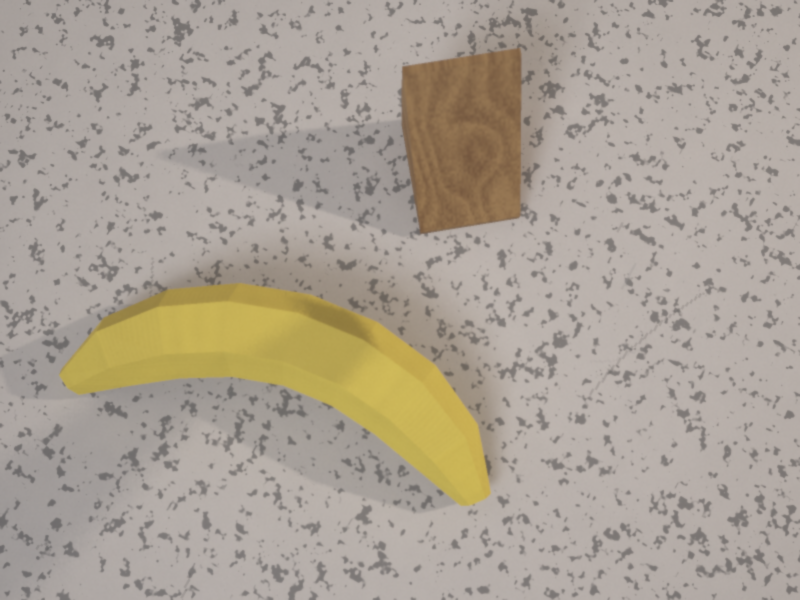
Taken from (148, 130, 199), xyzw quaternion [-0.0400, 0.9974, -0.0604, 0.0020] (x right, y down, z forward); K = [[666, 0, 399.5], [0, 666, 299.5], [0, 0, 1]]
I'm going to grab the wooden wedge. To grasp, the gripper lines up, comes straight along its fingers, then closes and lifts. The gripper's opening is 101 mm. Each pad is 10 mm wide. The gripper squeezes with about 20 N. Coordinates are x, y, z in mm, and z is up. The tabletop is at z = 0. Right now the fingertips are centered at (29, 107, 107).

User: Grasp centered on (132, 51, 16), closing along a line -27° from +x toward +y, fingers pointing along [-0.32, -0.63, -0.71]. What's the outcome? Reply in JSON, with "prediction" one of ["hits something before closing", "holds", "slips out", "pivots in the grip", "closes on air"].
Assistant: {"prediction": "holds"}

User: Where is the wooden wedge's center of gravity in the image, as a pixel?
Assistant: (460, 139)
